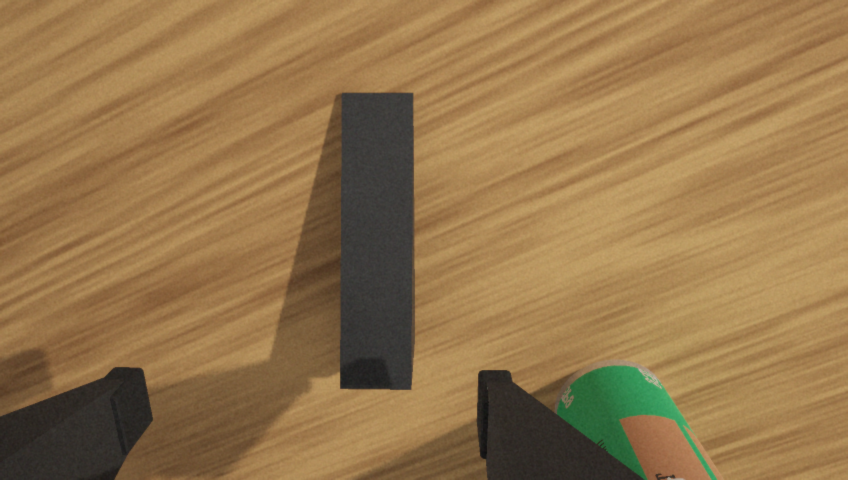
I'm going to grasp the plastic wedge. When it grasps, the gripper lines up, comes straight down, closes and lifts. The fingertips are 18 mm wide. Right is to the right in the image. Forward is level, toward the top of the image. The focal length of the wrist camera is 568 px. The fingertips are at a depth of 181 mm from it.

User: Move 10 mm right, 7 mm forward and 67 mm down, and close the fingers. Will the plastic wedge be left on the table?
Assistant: No
